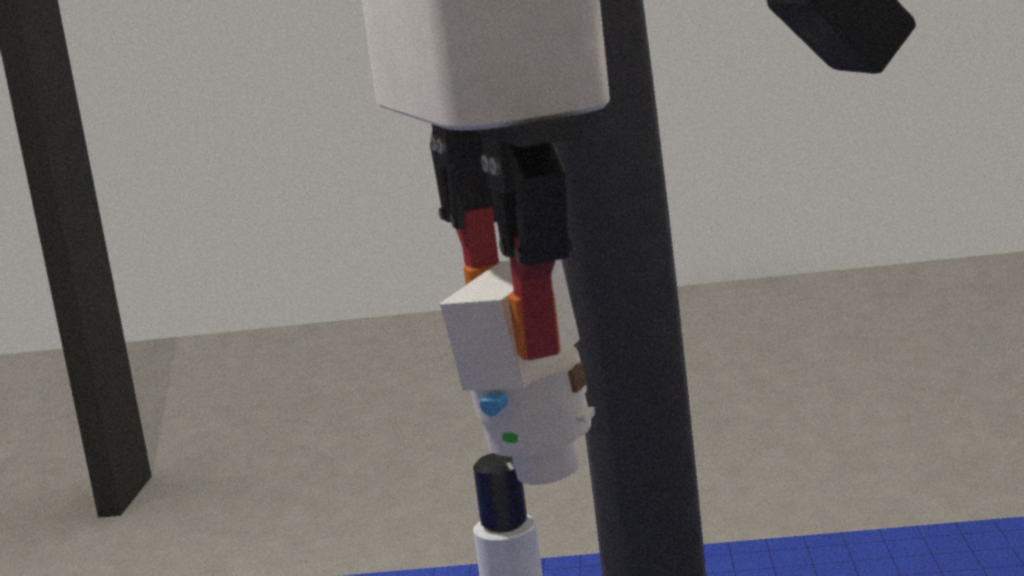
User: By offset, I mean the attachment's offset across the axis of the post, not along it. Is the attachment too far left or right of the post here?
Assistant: right

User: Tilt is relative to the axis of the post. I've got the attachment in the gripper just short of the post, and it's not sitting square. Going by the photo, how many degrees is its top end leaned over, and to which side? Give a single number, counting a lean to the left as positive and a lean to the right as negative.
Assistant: 7°

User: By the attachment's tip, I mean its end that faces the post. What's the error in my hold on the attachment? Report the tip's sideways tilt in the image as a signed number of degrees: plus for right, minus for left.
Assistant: 7°

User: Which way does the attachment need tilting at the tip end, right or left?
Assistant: Left

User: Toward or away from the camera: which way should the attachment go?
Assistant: Away from the camera
